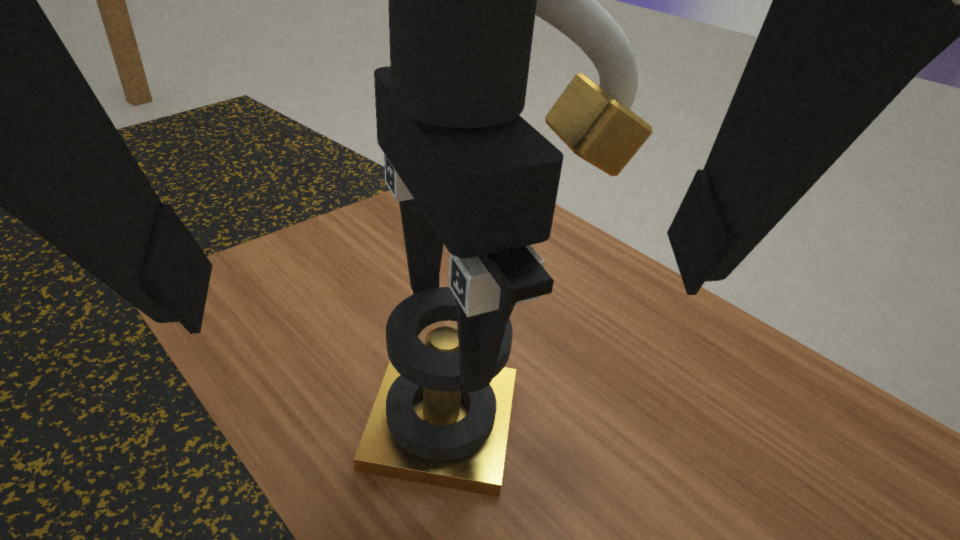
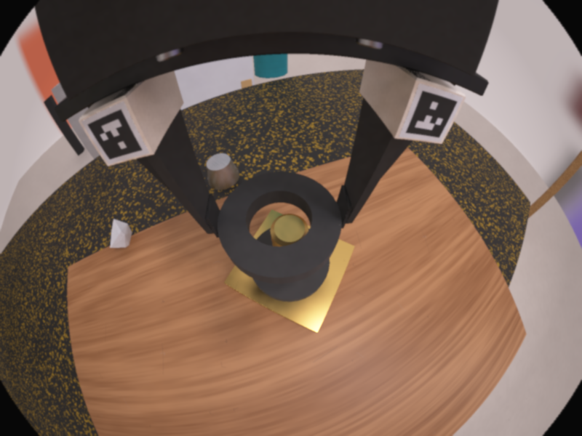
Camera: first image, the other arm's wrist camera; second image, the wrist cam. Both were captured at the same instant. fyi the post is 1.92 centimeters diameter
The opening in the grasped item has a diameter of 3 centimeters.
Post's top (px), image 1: (445, 337)
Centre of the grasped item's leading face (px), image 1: (449, 343)
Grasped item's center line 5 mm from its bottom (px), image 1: (449, 335)
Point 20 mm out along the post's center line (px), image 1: (447, 305)
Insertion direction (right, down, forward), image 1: [-0.08, 0.79, 0.61]
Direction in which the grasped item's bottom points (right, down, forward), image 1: [-0.06, 0.78, 0.62]
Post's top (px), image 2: (289, 227)
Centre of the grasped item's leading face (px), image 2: (279, 227)
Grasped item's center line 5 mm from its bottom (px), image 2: (279, 221)
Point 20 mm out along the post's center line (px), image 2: (289, 204)
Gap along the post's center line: 1.0 mm
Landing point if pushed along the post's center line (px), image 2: (279, 228)
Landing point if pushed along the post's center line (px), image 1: (449, 344)

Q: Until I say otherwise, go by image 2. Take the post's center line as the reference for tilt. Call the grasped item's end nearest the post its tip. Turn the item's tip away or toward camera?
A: away

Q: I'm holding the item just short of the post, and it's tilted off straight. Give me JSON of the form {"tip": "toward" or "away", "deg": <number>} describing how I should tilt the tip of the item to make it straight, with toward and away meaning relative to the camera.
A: {"tip": "away", "deg": 2}

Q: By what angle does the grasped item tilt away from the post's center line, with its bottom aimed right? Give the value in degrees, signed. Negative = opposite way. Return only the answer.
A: 0

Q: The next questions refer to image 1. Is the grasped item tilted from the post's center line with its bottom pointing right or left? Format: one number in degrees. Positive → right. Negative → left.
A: +1
